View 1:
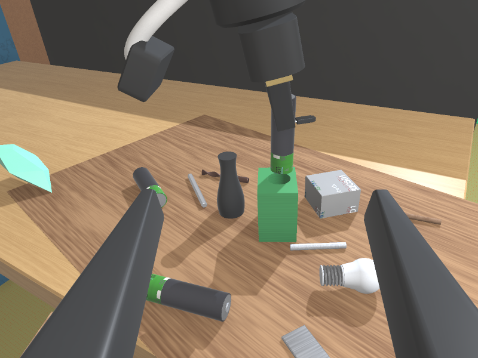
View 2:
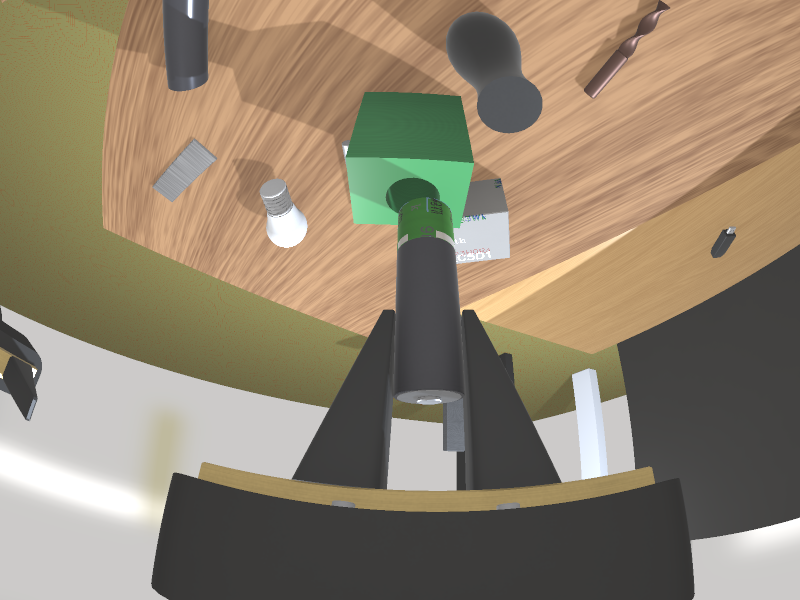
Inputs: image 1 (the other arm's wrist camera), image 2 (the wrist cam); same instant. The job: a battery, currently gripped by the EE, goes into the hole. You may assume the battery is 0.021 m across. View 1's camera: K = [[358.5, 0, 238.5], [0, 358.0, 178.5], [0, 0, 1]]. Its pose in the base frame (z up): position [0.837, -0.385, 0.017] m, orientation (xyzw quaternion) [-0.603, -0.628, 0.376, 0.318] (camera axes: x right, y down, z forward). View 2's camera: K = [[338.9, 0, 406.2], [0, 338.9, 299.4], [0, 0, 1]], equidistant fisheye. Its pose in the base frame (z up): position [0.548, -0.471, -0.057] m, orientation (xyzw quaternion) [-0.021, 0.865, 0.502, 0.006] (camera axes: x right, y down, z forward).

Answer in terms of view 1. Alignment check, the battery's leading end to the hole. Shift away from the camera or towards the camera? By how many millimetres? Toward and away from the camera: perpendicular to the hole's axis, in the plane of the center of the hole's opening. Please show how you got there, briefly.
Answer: View 1: tip at (281, 169), hole at (278, 178)
View 2: tip at (425, 215), hole at (412, 198)
Let g be the gap along the axis, d the offset away from view 1's camera, and s the offset to the right in view 1
s ≈ 2.4 mm
In view 1 it looks 8.6 mm out along the axis: 0.86 g + 0.52 d = 8.6
In view 2 it looks 5.0 mm across the axis (right is positive): 1.0 d - 0.05 s = 5.0
Solving: g = 6.9 mm, d = 5.1 mm
Answer: Towards, 5.1 mm
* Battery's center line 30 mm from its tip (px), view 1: (282, 139)
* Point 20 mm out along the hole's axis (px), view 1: (279, 159)
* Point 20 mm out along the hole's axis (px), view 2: (411, 236)
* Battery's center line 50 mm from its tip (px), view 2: (428, 335)
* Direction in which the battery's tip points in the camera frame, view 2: [0.01, -0.88, 0.48]
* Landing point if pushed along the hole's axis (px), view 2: (425, 203)
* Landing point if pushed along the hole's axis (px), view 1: (281, 175)

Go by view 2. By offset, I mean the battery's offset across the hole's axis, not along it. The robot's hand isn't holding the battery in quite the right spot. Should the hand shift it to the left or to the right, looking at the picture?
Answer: It should shift it to the left.

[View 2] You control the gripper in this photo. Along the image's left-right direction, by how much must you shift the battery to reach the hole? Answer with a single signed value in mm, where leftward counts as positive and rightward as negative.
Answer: +4.9 mm
